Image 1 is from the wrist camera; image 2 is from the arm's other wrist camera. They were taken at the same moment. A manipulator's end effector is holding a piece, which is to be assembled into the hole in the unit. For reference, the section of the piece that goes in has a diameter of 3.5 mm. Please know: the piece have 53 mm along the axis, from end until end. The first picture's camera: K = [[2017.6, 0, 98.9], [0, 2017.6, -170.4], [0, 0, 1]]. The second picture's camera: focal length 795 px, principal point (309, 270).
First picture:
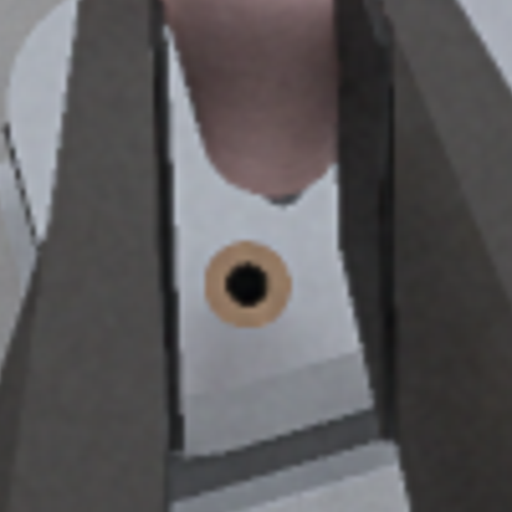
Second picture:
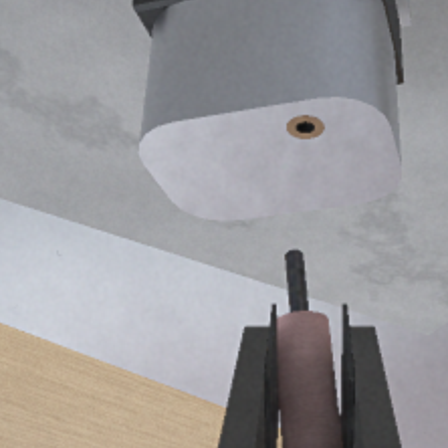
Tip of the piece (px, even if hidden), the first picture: (283, 185)
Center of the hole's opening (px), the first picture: (247, 284)
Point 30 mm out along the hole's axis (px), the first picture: (257, 187)
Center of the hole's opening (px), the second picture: (305, 127)
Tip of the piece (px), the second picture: (293, 252)
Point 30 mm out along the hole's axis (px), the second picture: (304, 260)
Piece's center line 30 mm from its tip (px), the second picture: (308, 410)
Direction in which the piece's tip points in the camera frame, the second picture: [-0.09, -0.89, 0.44]
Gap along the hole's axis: 27.9 mm
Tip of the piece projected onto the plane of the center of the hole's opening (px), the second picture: (295, 129)
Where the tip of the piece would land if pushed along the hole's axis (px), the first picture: (270, 275)
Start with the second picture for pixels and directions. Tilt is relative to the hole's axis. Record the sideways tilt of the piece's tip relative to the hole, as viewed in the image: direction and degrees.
Left, 5°
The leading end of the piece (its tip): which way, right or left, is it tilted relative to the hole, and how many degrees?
Left, 5°
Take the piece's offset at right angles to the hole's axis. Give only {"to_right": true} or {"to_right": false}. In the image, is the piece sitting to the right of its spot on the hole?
{"to_right": false}
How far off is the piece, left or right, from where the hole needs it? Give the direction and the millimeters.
2.0 mm left
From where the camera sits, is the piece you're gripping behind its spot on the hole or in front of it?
Behind
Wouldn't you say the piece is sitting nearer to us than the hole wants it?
No
